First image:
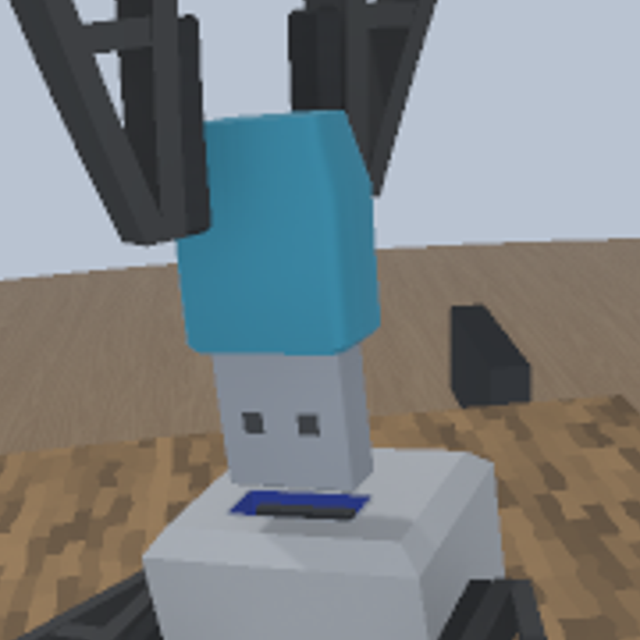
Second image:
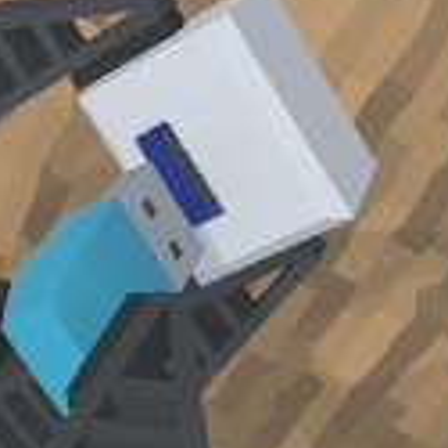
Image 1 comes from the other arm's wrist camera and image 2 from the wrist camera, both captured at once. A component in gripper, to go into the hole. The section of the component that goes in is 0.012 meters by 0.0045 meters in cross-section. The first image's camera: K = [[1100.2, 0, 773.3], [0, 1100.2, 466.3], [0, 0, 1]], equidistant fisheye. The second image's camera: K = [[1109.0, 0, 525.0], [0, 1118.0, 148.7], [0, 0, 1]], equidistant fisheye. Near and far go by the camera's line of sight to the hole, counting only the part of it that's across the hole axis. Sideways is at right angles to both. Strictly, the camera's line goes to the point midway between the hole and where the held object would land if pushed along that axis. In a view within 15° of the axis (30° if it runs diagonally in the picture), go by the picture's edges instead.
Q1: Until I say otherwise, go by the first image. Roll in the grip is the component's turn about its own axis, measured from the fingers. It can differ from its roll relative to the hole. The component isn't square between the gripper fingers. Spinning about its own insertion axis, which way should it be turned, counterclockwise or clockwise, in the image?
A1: clockwise
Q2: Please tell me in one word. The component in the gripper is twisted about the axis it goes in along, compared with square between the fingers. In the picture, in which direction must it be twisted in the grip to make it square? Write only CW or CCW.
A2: CW
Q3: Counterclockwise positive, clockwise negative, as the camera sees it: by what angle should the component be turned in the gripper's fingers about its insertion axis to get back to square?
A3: -27°
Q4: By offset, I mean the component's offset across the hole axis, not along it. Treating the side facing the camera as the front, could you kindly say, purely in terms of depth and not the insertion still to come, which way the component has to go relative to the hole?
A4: Toward the back
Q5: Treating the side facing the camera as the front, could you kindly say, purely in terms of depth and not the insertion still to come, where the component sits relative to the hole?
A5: In front of it
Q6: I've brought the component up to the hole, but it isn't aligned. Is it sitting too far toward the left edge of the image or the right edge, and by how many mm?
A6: The right edge, 0.7 mm
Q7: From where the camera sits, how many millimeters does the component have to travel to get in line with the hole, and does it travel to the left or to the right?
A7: 0.7 mm, to the left
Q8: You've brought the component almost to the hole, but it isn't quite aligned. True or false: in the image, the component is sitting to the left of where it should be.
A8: False
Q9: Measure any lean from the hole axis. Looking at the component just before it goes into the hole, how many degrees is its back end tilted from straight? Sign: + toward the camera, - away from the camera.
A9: -2°
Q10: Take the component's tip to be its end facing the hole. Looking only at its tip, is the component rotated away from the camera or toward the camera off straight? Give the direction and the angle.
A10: Toward the camera, 2°
